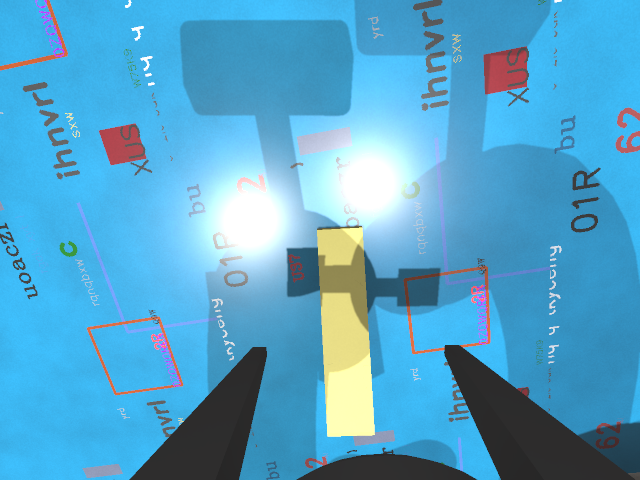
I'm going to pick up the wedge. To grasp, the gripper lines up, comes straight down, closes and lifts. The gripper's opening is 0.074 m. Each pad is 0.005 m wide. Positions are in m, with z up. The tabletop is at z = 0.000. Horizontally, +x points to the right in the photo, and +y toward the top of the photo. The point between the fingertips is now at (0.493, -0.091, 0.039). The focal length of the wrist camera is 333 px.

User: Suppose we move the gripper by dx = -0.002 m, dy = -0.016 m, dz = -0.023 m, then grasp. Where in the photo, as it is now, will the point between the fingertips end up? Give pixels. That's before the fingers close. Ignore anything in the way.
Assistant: (345, 349)

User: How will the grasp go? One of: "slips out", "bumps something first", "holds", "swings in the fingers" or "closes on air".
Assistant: holds

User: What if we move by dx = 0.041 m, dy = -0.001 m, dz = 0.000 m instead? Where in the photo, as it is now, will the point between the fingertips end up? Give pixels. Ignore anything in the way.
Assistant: (453, 352)

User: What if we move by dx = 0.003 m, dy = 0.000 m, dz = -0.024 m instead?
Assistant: (357, 319)

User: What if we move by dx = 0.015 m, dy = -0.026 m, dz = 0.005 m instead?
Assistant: (388, 411)

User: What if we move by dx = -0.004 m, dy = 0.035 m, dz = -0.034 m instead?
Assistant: (342, 245)

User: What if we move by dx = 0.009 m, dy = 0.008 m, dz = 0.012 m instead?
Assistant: (383, 351)

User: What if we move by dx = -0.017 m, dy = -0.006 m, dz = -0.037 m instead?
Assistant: (316, 317)
